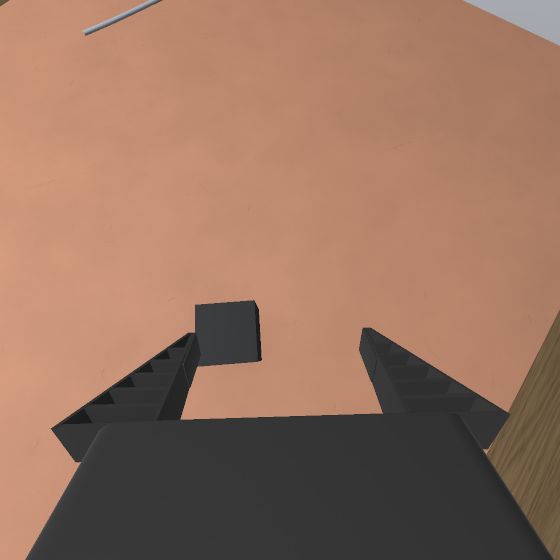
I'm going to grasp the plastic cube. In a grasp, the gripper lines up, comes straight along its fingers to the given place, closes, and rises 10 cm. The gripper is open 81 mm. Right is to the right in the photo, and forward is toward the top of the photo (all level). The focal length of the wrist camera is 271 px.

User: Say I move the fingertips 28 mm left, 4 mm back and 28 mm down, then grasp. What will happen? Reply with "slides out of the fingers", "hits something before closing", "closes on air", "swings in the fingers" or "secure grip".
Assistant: secure grip
